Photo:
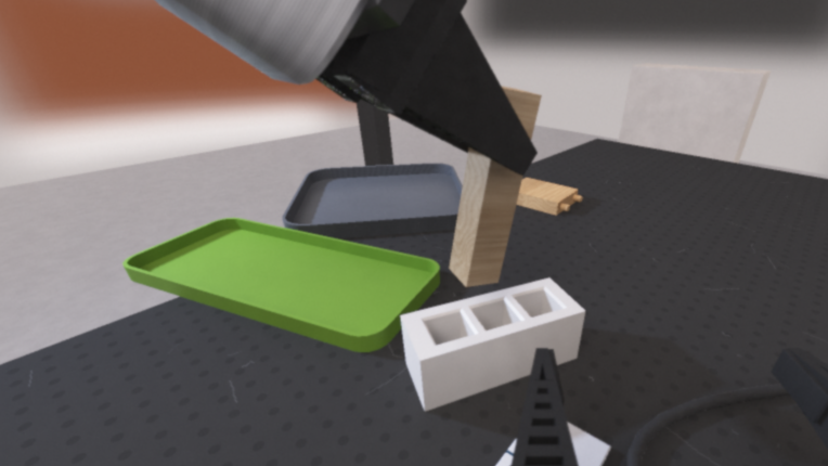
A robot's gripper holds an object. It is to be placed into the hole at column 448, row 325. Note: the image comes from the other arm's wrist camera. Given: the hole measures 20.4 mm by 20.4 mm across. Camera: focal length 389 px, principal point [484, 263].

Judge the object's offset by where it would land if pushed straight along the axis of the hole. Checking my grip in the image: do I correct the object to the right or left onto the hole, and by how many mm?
Left, 12.7 mm
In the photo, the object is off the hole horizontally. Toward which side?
The right side
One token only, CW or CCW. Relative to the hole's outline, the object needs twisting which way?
CW
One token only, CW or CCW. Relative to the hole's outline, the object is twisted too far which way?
CCW
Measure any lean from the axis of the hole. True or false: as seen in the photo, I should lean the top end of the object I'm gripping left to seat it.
True
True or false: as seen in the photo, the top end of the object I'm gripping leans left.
False
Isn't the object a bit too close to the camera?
No
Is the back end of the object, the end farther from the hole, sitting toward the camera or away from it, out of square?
Away from it
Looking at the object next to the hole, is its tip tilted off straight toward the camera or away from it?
Its tip is tilted off toward the camera.
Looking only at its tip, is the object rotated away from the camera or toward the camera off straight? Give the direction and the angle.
Toward the camera, 3.3°
